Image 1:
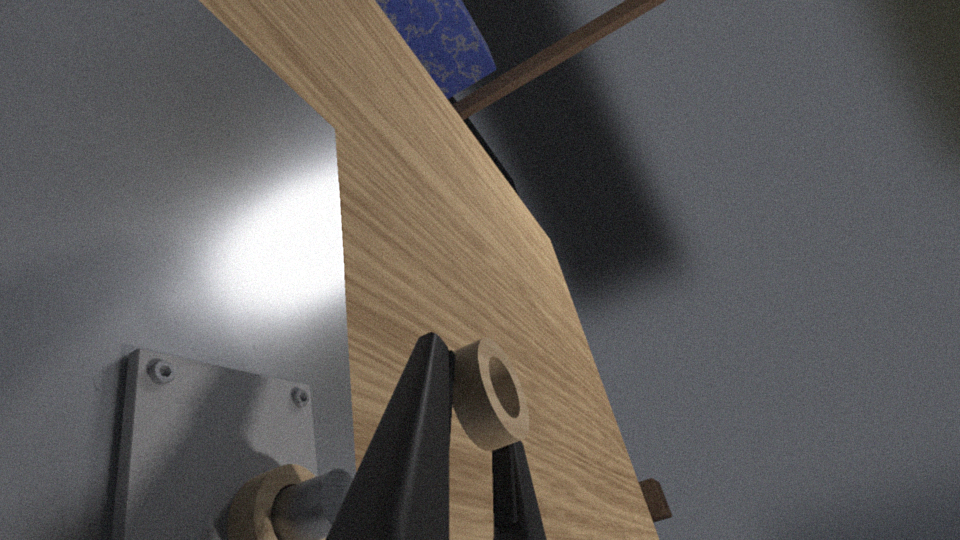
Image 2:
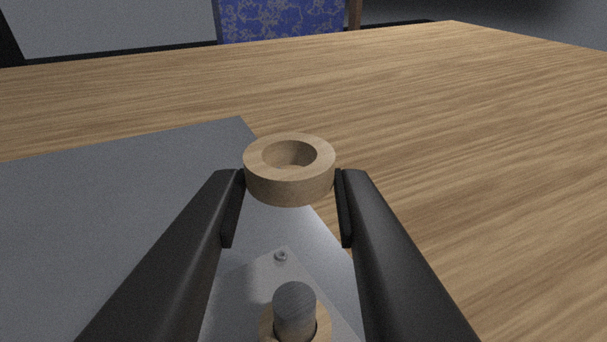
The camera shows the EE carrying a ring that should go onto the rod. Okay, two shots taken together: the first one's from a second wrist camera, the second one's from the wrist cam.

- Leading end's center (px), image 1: (473, 399)
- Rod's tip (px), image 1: (341, 498)
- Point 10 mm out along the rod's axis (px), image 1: (374, 486)
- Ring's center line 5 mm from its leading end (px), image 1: (490, 392)
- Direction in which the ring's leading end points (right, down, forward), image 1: [-0.86, 0.42, 0.28]
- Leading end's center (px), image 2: (290, 179)
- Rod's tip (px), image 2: (294, 299)
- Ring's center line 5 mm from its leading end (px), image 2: (289, 165)
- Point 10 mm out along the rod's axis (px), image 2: (293, 280)
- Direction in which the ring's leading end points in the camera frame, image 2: [0.00, 0.82, 0.57]
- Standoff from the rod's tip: 37 mm
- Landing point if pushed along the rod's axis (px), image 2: (292, 263)
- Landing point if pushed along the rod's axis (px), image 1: (353, 447)

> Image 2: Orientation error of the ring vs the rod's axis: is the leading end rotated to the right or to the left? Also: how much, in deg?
0 degrees

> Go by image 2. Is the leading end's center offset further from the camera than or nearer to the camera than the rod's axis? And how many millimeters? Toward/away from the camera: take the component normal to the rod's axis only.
Further, 15 mm
